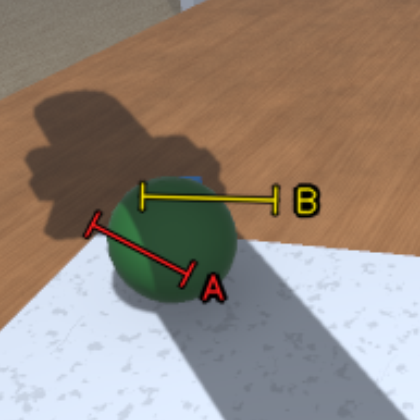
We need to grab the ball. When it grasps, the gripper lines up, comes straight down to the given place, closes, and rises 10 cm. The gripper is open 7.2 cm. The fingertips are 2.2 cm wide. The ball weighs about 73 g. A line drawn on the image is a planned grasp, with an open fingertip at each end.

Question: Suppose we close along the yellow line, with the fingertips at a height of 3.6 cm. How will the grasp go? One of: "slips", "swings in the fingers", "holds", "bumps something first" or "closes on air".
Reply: slips
